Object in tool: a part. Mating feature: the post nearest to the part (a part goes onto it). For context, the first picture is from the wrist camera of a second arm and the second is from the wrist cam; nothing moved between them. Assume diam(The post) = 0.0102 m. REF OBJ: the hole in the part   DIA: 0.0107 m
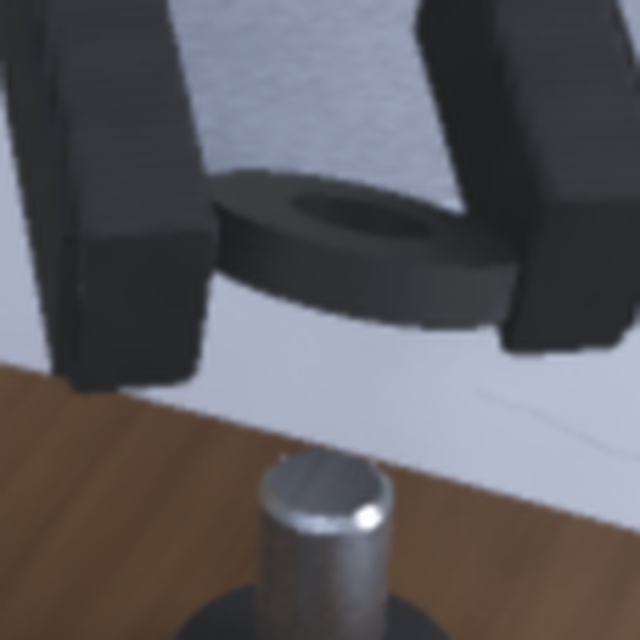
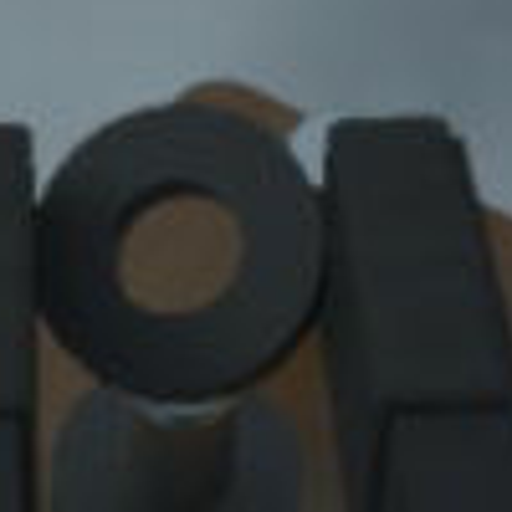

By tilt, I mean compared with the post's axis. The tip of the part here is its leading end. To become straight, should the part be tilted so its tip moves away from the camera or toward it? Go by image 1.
It should be tilted so its tip moves away from the camera.
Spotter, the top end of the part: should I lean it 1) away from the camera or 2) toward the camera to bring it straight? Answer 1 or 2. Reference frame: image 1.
2
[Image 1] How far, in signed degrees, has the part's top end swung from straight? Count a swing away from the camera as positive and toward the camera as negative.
+19.6°
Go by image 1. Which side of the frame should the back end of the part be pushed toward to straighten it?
Left
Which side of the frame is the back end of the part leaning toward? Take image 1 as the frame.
Right
